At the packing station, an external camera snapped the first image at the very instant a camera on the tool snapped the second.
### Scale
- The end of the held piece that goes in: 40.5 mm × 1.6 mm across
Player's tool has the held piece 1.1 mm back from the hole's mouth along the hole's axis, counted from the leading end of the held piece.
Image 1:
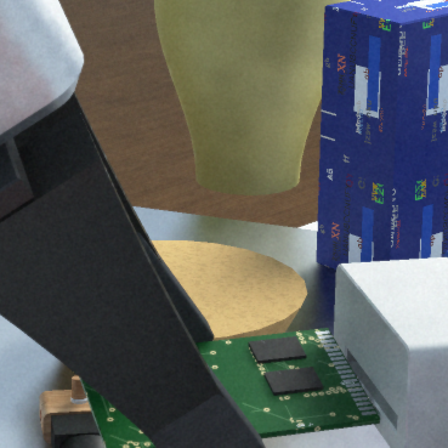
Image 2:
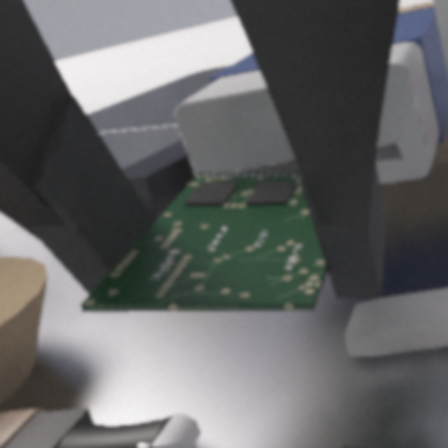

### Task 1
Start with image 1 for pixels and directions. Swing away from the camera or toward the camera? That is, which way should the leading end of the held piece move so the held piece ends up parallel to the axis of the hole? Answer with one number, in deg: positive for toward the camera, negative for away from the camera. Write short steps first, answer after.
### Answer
If it were straight, the held piece would be seen about 74° from end-on
It's seen about 72° from end-on
Its tail end leans 74 - 72 = 2° toward the camera, so its leading end points away from the camera
Answer: 2
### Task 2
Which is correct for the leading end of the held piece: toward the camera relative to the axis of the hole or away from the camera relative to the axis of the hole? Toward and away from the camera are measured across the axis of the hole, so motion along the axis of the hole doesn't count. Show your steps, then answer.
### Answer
Image 1: leading end at [353, 374], hole at [369, 388]
Image 2: leading end at [280, 174], hole at [318, 165]
Let g be the gap along the axis, d the offset away from image 1's camera, and s the offset downward in image 1
s ≈ -3.8 mm
In image 1 it looks 3.7 mm out along the axis: 0.96 g + 0.28 d = 3.7
In image 2 it looks 7.4 mm out along the axis: 0.39 g + 0.87 d + 0.29 s = 7.4
Solving: g = 1.2 mm, d = 9.3 mm
Answer: away
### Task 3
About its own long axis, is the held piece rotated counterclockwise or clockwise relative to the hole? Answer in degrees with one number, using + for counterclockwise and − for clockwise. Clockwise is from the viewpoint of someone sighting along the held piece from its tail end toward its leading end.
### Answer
-11
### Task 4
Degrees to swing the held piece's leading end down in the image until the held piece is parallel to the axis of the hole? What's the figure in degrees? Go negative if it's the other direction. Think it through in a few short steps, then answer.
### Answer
Leading end at [353, 374]
50 mm back along its center line: [158, 397]
If it were straight, that would be at [156, 389]
The difference has a component of 8.5 px down in the image
At about 4.15 px/mm, that's 8.5 / 4.15 = 2.0 mm
Its tail end leans asin(2.0 / 50) = 2° that way, so its leading end points up in the image
Answer: 2
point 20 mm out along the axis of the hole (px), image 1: [290, 394]
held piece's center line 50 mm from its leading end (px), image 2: [224, 263]
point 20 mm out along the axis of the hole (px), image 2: [299, 193]
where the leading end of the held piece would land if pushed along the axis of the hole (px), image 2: [281, 173]
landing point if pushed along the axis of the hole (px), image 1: [357, 373]
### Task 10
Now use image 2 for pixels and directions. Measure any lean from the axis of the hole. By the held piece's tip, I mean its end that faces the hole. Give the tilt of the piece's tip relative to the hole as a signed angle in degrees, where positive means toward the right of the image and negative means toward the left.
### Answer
-3°
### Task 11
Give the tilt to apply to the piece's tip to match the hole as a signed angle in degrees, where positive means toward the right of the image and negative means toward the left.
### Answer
+3°
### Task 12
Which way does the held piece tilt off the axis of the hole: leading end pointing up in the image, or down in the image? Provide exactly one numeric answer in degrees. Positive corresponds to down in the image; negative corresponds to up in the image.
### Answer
-1
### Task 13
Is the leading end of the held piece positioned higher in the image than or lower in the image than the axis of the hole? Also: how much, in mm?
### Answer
lower, 2.3 mm
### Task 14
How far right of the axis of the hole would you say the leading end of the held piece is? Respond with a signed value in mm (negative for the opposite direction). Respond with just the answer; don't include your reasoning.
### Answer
-9.8
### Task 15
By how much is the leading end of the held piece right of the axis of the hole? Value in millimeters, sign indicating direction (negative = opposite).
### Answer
-9.8
